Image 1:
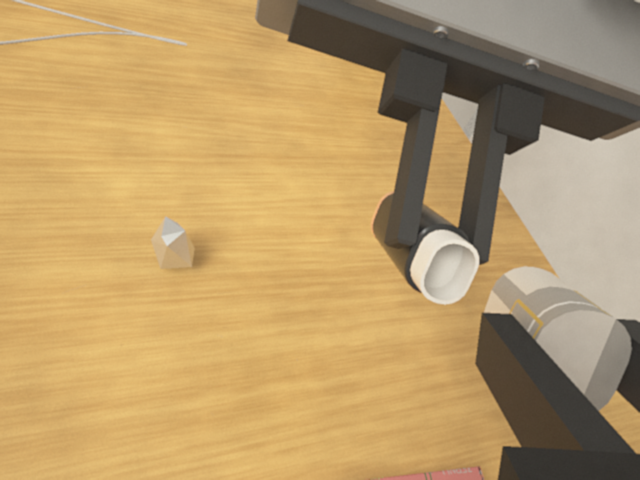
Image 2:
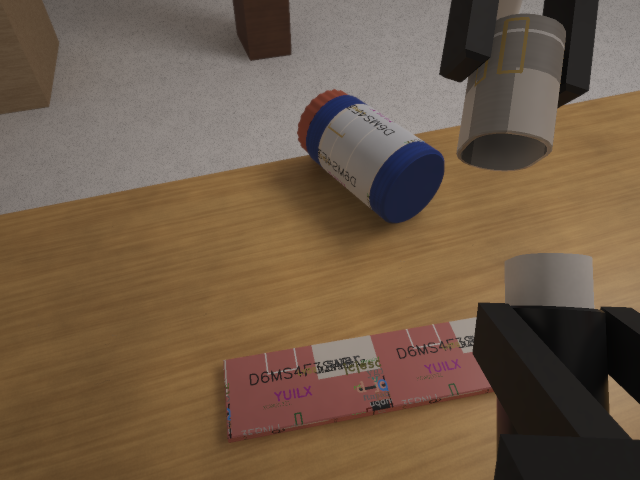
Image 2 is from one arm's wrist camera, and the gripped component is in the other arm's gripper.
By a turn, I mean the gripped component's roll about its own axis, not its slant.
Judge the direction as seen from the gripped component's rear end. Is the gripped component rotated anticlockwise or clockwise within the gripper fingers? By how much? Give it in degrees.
clockwise, 11 degrees
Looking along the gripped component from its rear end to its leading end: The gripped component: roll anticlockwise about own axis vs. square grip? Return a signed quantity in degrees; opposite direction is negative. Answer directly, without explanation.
-11
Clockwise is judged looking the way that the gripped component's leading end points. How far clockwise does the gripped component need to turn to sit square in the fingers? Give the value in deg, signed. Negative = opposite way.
-11
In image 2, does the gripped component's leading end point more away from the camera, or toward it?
toward
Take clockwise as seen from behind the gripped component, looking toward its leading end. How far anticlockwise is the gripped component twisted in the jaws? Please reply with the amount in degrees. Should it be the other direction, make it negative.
-11
